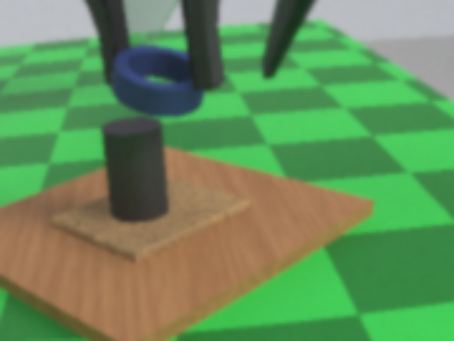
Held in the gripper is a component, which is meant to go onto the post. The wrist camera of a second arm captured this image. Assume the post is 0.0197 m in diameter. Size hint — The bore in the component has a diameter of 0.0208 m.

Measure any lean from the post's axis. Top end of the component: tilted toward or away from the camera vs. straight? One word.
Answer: toward

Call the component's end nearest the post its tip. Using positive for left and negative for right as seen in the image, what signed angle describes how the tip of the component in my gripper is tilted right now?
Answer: 12°

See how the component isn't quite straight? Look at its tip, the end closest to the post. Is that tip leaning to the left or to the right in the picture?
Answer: Left

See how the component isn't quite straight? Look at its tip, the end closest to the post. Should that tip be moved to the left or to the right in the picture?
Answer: Right

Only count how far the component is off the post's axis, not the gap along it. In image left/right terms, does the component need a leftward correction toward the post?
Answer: Yes

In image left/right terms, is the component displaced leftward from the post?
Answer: No

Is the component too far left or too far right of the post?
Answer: right
